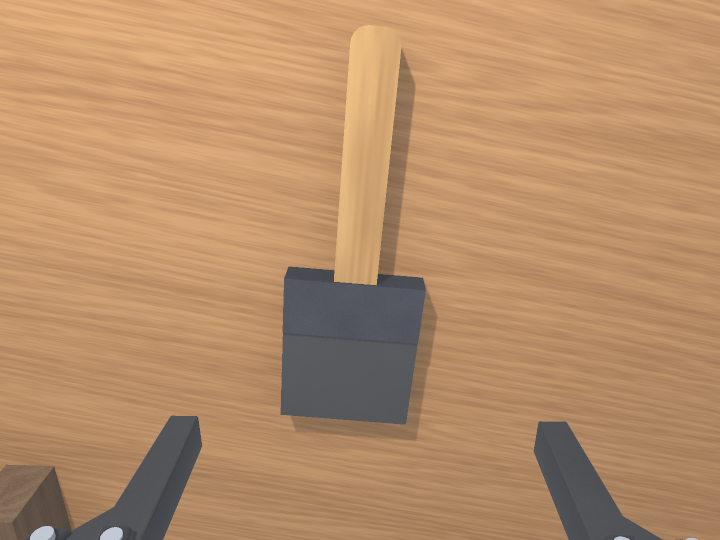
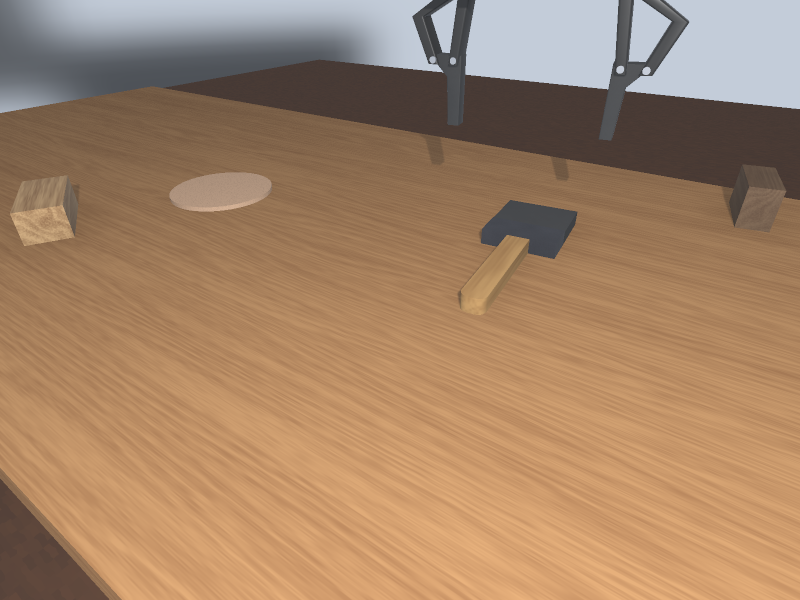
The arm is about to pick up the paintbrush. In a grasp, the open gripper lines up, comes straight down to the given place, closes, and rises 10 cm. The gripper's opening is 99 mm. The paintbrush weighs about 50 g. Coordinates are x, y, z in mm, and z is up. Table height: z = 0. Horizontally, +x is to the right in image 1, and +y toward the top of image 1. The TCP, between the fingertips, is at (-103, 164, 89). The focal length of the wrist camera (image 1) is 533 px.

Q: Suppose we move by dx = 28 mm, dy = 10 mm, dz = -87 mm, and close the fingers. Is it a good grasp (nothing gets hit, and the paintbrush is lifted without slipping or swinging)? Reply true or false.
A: false

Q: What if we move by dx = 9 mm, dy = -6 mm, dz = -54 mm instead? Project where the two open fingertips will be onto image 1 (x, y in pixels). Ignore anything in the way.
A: (264, 352) and (516, 355)

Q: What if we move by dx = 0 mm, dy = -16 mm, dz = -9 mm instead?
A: (214, 453) and (521, 458)
